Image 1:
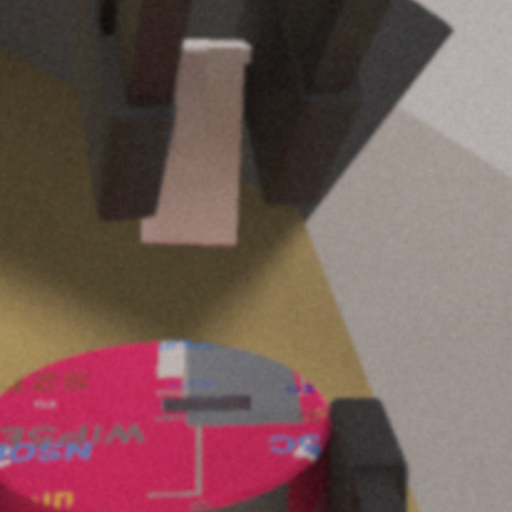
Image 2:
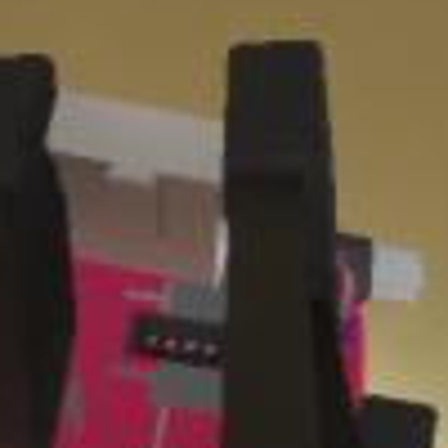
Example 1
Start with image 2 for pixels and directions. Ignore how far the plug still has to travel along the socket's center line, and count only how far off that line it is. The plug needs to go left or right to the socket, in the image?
Right
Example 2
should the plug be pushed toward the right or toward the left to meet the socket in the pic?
toward the right
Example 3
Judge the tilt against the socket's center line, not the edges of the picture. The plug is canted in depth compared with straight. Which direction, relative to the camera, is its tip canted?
Away from the camera
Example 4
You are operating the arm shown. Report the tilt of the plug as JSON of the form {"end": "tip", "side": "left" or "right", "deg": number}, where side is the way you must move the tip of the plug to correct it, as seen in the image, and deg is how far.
{"end": "tip", "side": "right", "deg": 3}
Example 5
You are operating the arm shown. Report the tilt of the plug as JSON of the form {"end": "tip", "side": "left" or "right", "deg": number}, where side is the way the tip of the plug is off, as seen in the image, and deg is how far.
{"end": "tip", "side": "left", "deg": 3}
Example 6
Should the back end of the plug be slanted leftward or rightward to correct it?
It should be slanted leftward.
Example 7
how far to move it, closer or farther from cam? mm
closer, 1.1 mm
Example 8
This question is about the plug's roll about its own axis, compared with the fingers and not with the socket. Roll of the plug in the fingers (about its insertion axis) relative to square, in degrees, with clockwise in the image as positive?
14°
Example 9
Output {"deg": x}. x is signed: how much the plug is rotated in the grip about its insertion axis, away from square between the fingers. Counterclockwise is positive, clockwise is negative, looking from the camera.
{"deg": -14}
